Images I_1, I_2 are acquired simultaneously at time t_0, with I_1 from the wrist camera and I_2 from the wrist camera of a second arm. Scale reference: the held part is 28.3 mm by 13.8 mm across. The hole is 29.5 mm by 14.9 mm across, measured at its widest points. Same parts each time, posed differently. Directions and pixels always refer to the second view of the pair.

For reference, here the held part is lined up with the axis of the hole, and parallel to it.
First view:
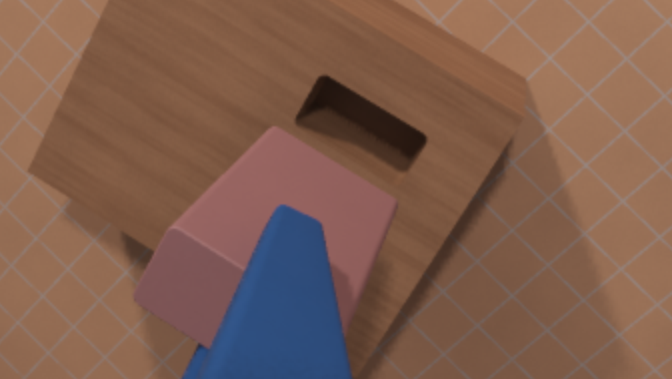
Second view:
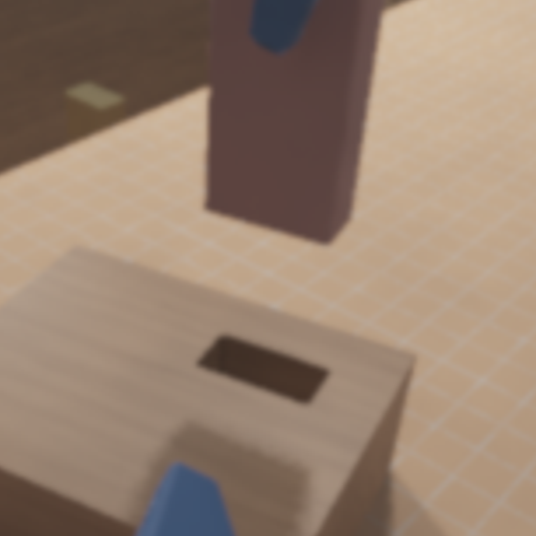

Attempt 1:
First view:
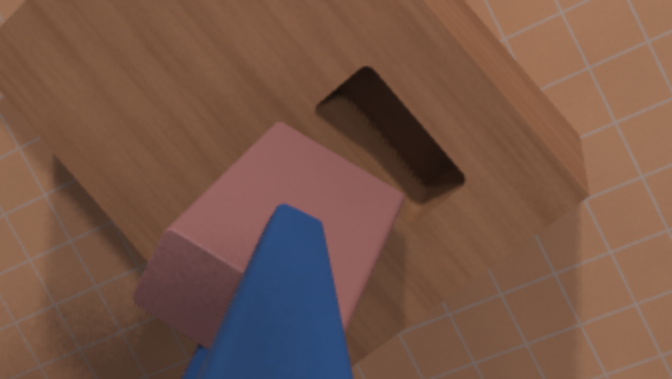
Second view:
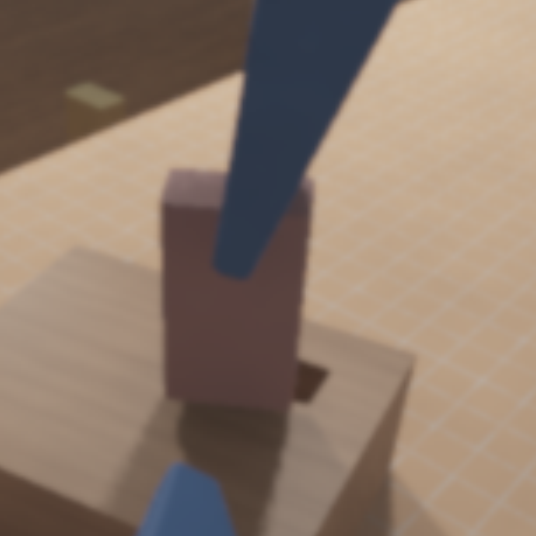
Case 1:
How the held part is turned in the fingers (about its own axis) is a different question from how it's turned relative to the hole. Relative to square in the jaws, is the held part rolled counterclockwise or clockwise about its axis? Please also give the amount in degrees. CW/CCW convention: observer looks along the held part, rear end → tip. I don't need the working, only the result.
1.2 deg counterclockwise

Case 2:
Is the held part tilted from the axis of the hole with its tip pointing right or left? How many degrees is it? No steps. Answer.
0.9 deg right

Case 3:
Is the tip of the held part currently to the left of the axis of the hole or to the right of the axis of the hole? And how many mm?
7.1 mm left

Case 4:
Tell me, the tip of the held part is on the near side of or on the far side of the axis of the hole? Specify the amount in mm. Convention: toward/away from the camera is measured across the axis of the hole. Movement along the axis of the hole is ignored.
11.8 mm to the near side

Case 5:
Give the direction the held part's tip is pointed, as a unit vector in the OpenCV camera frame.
[-0.01, 0.74, 0.67]
